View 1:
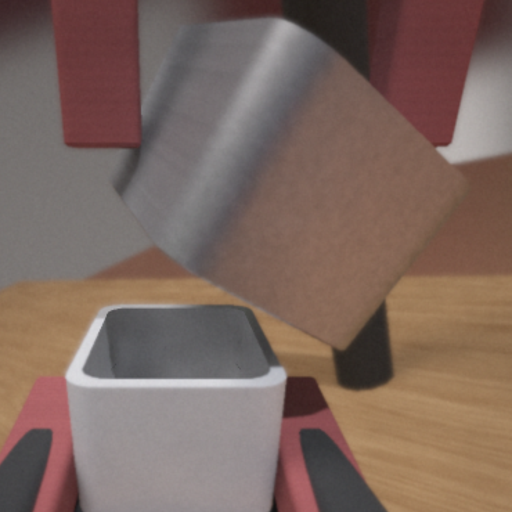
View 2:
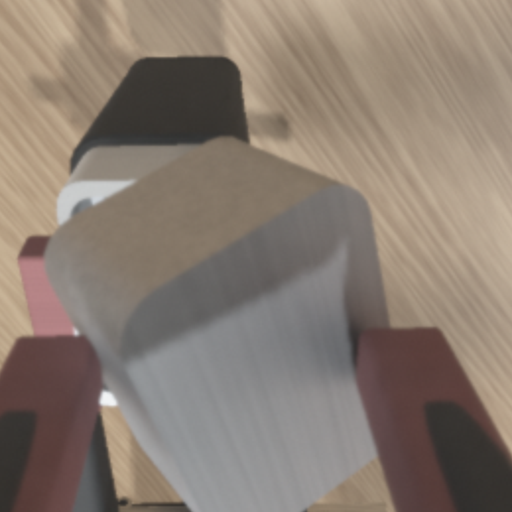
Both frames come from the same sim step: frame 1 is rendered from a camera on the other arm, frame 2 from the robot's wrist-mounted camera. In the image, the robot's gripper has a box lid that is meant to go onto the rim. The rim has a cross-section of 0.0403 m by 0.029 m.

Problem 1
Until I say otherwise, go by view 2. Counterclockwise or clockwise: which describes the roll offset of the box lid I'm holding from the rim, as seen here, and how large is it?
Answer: Counterclockwise, 18°.

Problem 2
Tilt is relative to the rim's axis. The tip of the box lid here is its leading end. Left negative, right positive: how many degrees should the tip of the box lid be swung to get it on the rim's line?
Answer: 30°

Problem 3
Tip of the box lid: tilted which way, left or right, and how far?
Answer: 30° to the left

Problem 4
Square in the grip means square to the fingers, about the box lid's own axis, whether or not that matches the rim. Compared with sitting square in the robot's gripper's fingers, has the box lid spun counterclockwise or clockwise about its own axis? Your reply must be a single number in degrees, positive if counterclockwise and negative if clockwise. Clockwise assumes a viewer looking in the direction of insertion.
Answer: 18

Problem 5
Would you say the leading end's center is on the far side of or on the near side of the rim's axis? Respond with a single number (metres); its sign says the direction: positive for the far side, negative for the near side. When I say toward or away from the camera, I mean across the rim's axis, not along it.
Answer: -0.005
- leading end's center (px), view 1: (216, 257)
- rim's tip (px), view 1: (176, 336)
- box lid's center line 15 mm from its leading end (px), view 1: (271, 164)
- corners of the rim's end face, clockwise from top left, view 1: (102, 304), (249, 304), (292, 386), (59, 386)
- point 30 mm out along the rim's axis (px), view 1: (176, 119)
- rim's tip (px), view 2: (158, 302)
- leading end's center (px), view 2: (194, 311)
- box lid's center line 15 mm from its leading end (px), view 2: (248, 357)
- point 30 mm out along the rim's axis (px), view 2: (141, 406)
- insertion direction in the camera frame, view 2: [-0.01, -0.53, 0.85]
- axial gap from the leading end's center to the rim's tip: 0.012 m
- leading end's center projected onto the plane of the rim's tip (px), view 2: (196, 278)
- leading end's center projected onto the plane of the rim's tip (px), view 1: (213, 328)

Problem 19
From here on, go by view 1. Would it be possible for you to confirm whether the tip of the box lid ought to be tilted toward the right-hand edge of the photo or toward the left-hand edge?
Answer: It ought to be tilted toward the right-hand edge.

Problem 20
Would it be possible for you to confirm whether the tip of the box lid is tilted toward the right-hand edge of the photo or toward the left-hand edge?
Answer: It is tilted toward the left-hand edge.
